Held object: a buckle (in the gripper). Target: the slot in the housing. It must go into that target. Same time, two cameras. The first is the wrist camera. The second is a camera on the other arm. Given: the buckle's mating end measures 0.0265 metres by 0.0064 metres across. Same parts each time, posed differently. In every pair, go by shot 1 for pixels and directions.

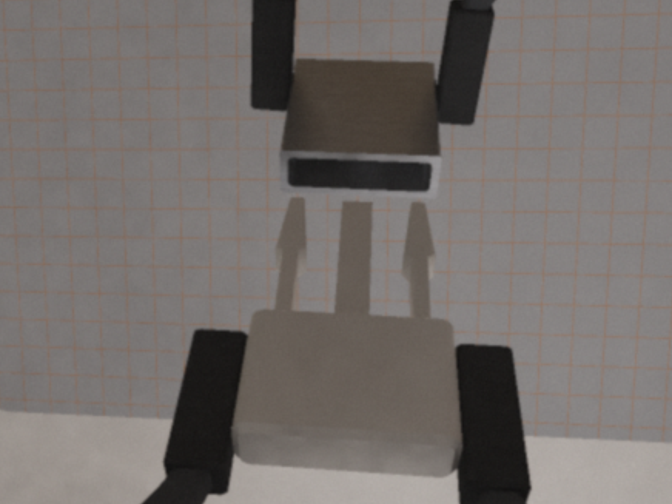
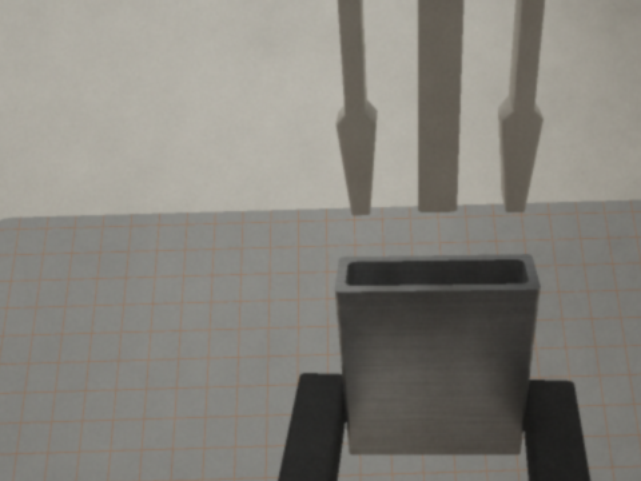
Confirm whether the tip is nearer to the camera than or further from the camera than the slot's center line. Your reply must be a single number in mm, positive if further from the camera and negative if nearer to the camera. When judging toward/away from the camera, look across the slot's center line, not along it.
0.0
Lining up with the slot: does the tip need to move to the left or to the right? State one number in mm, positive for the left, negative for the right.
0.0
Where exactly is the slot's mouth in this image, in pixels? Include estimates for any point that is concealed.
(358, 174)

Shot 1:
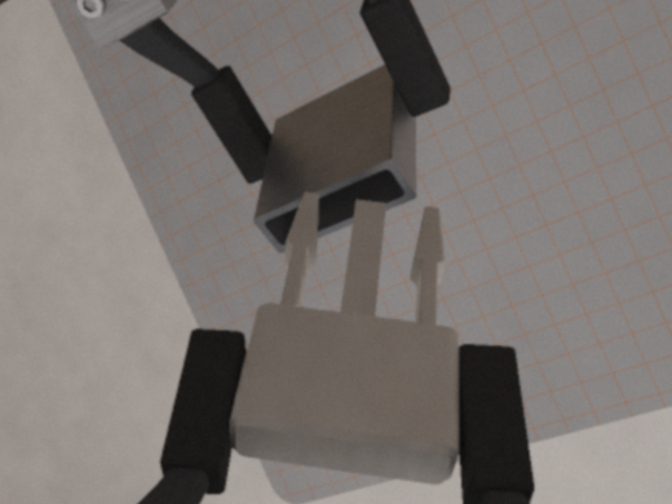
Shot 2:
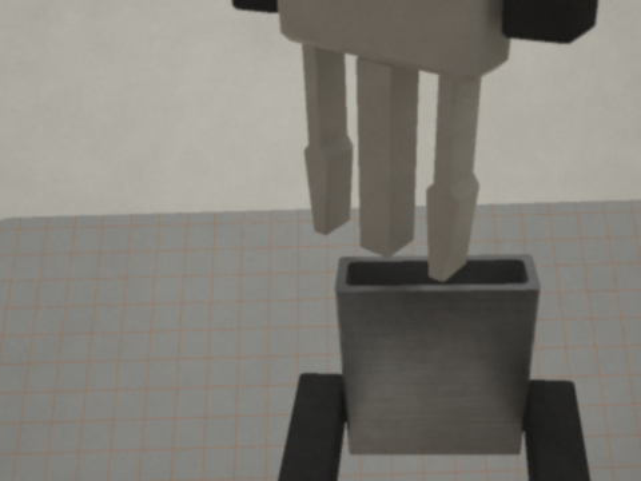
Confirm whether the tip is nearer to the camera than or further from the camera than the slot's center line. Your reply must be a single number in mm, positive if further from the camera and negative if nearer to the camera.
-3.0
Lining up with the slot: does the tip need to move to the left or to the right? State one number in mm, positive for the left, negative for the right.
6.7
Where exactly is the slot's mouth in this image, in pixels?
(332, 209)

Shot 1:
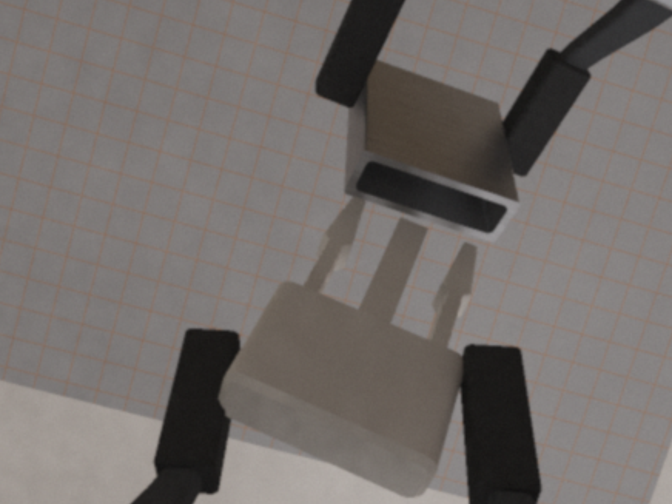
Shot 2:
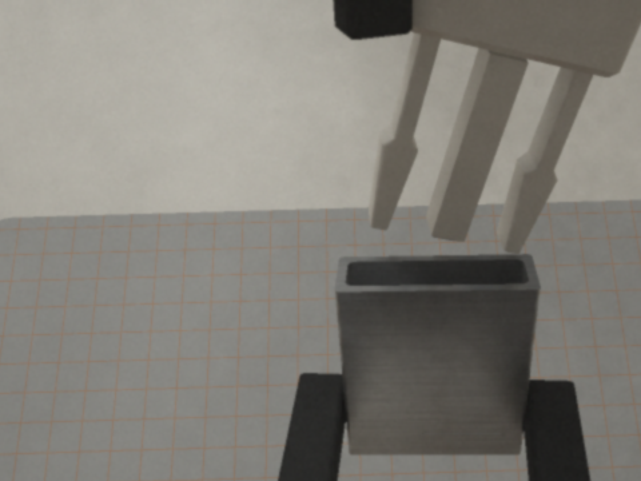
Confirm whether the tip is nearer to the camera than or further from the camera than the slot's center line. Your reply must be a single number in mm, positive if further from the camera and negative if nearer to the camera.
5.1
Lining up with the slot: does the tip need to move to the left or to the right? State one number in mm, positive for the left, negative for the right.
-4.3
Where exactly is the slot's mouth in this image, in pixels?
(431, 198)
